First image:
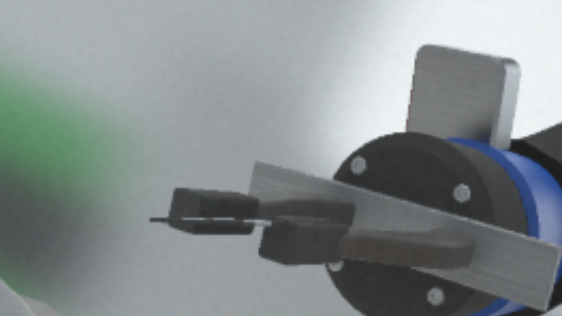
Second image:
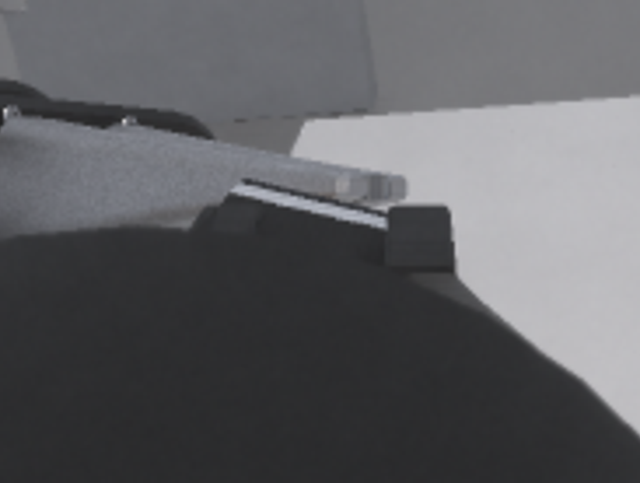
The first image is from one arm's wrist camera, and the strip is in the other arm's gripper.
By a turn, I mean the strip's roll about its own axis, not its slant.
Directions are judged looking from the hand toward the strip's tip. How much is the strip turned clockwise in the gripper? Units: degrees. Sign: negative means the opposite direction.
+13
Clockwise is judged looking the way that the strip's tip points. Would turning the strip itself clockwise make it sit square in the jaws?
no
